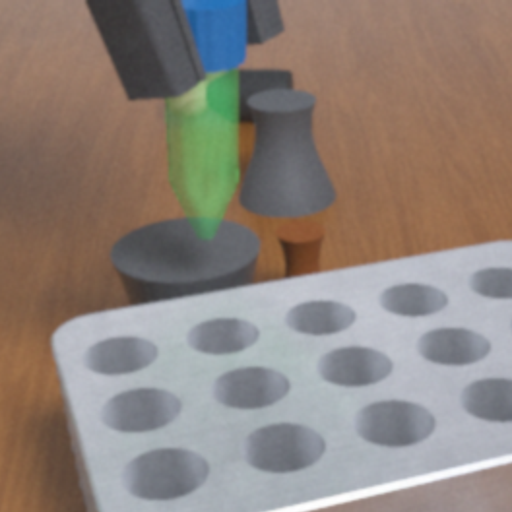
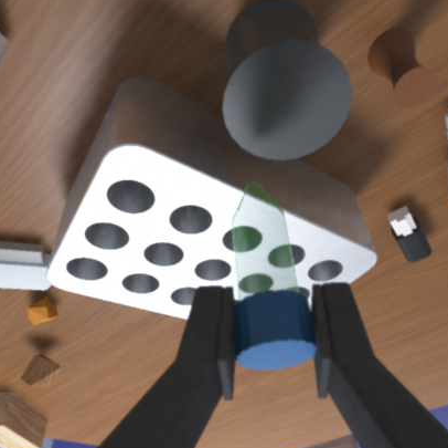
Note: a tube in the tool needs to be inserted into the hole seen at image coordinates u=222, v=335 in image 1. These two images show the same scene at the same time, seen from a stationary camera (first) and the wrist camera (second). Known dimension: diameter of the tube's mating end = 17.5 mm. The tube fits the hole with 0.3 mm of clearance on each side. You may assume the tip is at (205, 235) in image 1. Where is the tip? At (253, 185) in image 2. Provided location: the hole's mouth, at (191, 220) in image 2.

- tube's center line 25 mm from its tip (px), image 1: (202, 145)
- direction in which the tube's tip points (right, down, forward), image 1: [-0.06, 0.77, 0.63]
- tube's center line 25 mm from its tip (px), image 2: (261, 244)
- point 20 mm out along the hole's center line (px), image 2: (191, 258)
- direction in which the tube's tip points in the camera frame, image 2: [-0.11, -0.83, 0.55]
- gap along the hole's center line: 10.3 mm
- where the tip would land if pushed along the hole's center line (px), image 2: (250, 166)
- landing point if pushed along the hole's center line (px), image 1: (209, 271)

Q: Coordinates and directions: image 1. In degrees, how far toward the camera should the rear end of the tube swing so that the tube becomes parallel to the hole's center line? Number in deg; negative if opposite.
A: -3

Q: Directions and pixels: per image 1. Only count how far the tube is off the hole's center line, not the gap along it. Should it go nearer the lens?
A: Yes

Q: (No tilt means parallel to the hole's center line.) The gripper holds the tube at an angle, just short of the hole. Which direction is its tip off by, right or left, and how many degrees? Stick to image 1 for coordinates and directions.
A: Left, 4 degrees

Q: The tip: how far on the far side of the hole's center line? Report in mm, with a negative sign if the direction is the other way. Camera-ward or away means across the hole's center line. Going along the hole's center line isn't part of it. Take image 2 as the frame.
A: -26.1

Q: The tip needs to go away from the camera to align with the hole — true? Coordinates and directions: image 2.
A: yes

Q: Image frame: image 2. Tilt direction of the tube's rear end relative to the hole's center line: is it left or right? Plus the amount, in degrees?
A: 0°

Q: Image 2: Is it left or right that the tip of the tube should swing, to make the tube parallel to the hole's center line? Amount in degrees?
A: 0°
